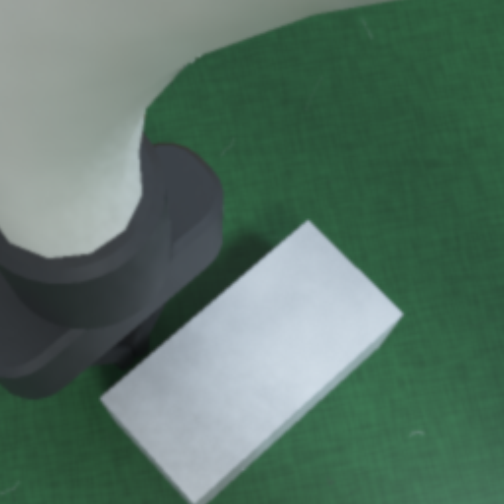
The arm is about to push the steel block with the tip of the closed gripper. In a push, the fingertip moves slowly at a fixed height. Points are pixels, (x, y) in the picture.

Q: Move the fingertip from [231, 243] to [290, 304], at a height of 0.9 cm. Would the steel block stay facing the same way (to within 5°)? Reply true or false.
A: false
